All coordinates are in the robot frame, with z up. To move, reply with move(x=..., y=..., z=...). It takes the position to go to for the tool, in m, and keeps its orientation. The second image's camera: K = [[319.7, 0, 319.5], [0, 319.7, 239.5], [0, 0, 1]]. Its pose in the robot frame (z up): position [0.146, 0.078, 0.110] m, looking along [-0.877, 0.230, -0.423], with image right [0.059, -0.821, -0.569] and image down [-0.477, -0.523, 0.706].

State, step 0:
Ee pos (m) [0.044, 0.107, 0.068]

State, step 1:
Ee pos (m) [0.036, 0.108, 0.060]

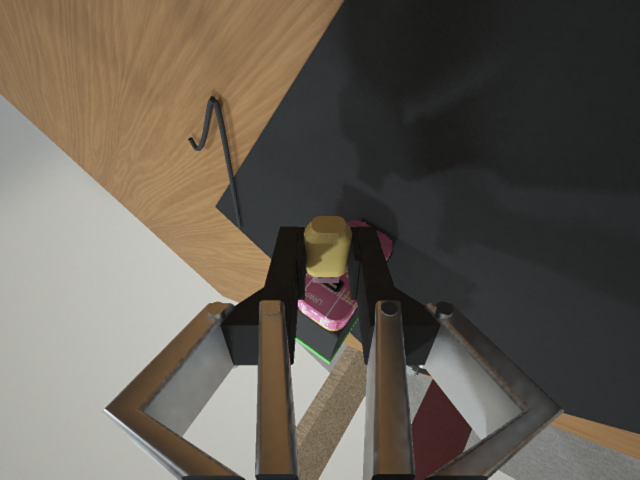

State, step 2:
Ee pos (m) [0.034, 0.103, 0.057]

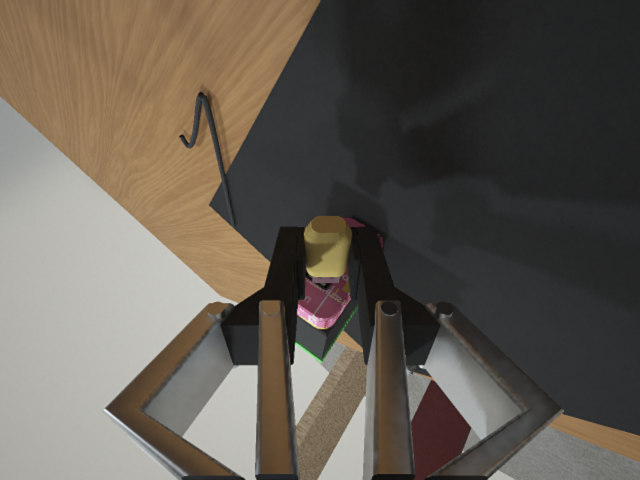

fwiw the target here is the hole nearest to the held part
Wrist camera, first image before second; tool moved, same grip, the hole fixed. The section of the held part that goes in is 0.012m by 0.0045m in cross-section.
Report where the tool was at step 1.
[0.036, 0.108, 0.060]

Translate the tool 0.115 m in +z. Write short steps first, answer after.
Now at [0.034, 0.103, 0.057]
Move by [0.000, 0.000, 0.115]
x: 0.034 + 0.000 = 0.034
y: 0.103 + 0.000 = 0.103
z: 0.057 + 0.115 = 0.172
Answer: move(x=0.034, y=0.103, z=0.172)
